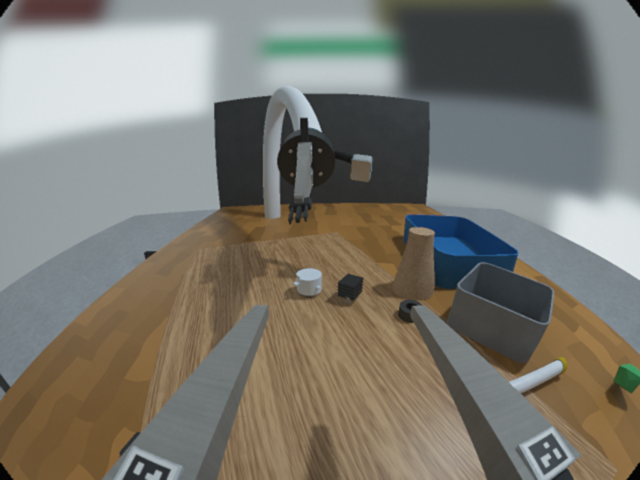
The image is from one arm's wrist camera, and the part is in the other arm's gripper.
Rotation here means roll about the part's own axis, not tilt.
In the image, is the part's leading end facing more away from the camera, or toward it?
toward
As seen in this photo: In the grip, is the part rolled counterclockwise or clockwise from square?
counterclockwise
